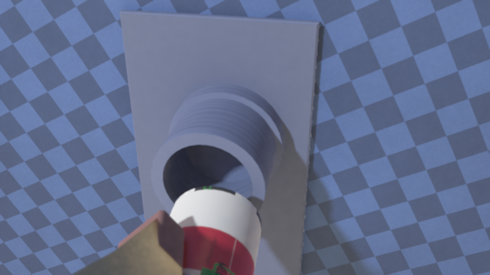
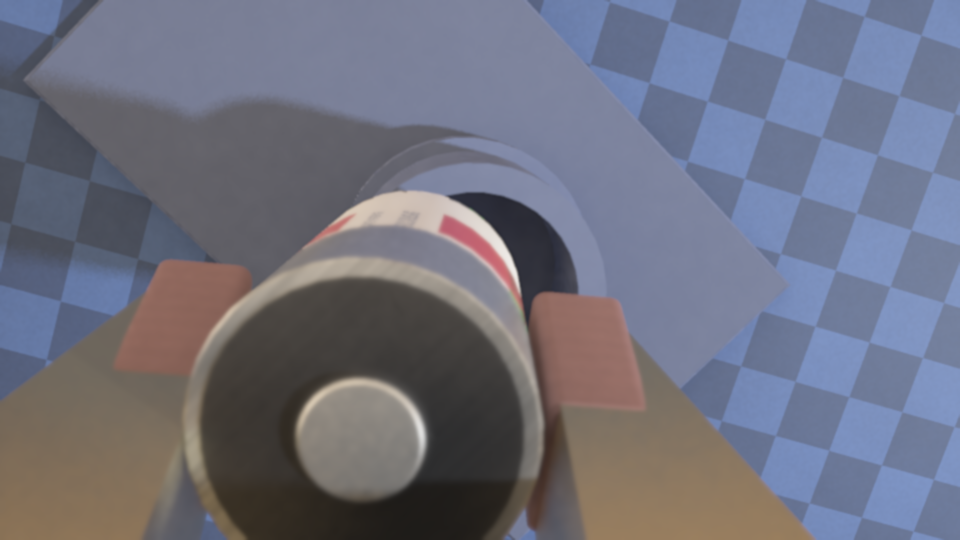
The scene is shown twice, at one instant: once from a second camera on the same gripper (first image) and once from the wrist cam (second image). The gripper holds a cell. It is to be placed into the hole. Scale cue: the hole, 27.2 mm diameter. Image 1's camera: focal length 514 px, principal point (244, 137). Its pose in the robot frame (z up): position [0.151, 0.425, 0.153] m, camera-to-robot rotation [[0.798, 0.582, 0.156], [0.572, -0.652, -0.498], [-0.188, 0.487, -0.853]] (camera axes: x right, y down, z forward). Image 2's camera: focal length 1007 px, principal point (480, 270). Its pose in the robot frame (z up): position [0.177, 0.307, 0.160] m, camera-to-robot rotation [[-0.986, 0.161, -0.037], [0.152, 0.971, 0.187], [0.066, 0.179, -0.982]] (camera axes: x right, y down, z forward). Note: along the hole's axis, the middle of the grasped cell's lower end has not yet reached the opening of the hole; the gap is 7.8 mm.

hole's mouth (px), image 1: (207, 184)
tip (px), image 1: (216, 221)
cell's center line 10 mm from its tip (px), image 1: (209, 246)
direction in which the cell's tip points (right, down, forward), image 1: [0.14, -0.54, 0.83]
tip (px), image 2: (411, 297)
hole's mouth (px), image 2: (474, 296)
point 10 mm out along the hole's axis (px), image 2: (479, 314)
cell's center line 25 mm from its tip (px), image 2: (393, 349)
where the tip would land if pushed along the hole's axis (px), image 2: (411, 285)
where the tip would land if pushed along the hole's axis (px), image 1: (222, 205)

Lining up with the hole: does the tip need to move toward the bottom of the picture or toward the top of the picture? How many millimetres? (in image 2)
1.6 mm down

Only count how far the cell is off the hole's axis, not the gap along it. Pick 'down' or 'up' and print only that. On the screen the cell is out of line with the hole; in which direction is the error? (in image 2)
up

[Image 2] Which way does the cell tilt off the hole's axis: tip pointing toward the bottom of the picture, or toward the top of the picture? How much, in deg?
0.4° down

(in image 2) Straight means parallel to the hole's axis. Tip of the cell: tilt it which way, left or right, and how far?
4.1° to the left
